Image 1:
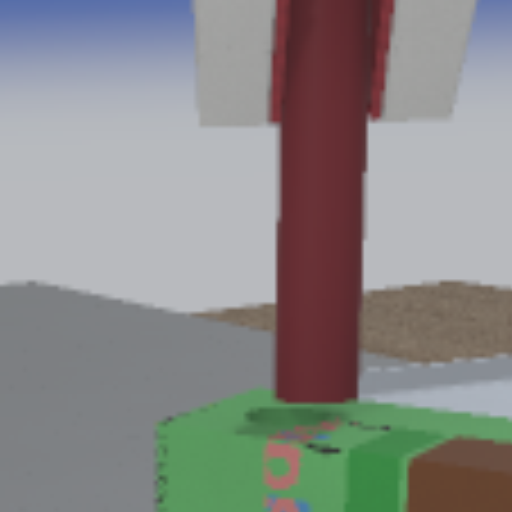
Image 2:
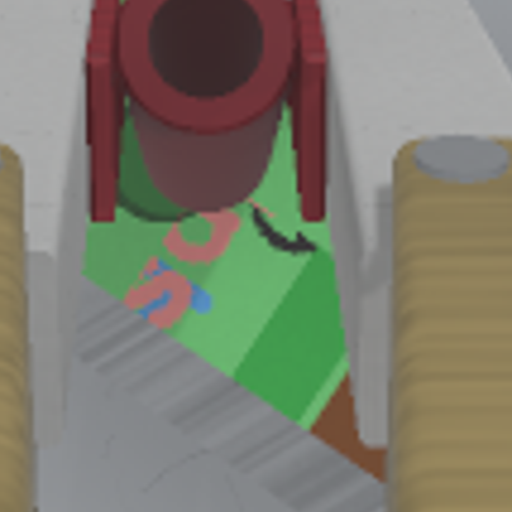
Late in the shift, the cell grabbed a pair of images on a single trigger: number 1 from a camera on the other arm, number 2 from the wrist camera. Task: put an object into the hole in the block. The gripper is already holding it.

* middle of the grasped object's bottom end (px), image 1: x=315, y=399
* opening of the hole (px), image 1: x=287, y=415
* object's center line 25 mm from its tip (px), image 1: x=320, y=214
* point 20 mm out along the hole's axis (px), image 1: x=292, y=271
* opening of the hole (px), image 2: x=163, y=157
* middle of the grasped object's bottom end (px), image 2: x=206, y=147
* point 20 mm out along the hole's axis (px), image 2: x=158, y=157
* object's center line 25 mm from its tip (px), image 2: x=206, y=108
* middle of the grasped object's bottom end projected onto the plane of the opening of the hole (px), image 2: x=206, y=147
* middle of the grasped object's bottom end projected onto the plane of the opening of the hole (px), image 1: x=315, y=414
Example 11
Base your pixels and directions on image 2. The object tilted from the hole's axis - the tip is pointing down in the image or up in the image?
down
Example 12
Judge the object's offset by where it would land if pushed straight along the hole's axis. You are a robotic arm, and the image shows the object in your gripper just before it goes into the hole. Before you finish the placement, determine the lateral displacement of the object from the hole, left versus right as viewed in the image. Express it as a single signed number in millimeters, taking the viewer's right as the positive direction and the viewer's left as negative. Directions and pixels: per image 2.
+4.0 mm
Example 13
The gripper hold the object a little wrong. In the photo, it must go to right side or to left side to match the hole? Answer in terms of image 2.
Left side
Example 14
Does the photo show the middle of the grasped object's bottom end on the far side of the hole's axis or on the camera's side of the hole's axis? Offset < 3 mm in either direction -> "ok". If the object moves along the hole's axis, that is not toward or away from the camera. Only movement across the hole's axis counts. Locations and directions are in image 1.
ok
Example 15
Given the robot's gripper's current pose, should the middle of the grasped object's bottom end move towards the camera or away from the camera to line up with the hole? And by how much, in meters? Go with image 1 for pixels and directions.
0.0013 m towards
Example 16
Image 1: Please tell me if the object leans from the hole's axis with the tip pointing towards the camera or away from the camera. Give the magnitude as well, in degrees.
6.5° towards
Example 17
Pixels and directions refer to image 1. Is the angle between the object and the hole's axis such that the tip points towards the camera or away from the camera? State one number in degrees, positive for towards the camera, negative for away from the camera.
+6.5
